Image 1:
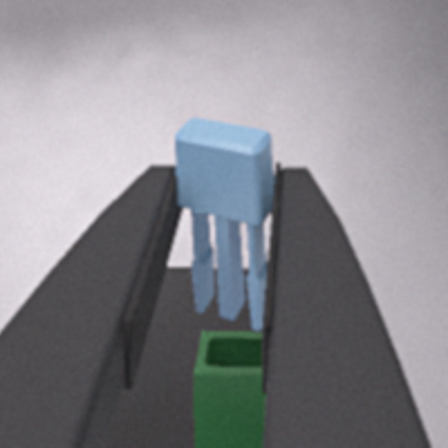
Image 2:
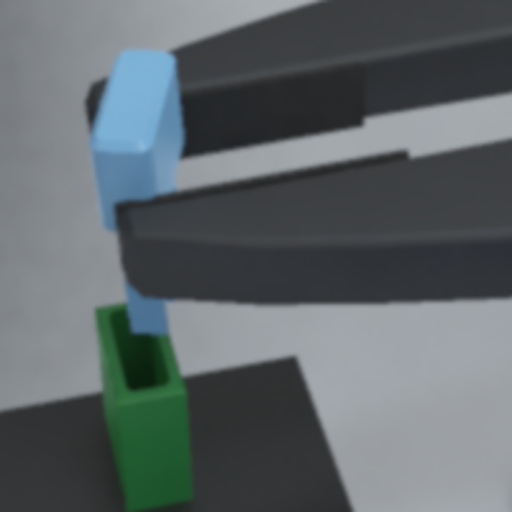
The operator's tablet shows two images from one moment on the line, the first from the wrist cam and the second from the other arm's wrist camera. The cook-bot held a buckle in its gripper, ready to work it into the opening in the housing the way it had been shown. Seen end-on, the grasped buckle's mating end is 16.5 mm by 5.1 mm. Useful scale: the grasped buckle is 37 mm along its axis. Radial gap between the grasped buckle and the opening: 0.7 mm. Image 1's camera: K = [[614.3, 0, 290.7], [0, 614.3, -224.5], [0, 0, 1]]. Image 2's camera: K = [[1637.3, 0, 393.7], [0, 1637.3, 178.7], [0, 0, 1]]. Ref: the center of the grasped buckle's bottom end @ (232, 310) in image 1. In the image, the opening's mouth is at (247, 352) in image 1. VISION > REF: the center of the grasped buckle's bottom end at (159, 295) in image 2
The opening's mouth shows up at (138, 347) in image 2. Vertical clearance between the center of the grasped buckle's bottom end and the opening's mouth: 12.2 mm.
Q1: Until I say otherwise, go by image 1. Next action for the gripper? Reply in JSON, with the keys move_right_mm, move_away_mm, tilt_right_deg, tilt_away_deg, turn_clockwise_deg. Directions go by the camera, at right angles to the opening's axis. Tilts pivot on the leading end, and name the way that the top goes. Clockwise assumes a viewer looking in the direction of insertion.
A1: {"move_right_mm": 3.1, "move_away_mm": 2.8, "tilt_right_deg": 3, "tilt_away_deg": -3, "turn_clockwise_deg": -21}
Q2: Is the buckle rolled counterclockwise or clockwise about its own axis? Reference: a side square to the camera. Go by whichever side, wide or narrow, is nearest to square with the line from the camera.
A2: clockwise
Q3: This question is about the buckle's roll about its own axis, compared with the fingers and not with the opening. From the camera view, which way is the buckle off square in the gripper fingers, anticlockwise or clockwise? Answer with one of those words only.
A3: clockwise
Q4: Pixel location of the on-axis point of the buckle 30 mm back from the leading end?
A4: (224, 166)
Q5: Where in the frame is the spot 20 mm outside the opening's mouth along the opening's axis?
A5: (247, 262)
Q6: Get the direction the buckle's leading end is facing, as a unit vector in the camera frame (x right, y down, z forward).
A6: [0.06, 1.00, -0.01]
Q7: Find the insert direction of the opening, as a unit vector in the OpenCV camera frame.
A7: [0.00, 1.00, 0.04]
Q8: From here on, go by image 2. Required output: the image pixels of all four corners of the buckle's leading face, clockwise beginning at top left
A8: (150, 258), (184, 259), (167, 334), (131, 332)
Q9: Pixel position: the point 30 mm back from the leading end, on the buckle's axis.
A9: (138, 137)
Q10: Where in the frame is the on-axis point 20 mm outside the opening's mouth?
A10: (130, 245)
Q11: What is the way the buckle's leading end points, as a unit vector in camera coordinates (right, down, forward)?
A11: [0.00, 0.74, 0.67]
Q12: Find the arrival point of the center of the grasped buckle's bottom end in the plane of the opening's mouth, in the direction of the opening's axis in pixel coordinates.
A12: (163, 356)
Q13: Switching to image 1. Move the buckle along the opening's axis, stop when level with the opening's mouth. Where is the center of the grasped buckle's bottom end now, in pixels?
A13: (233, 366)
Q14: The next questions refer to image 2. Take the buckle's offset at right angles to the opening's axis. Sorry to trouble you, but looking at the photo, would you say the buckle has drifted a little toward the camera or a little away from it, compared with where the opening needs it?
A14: toward
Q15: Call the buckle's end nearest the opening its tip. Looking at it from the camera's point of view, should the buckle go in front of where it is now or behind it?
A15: behind
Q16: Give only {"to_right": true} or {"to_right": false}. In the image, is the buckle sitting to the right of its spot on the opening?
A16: {"to_right": true}
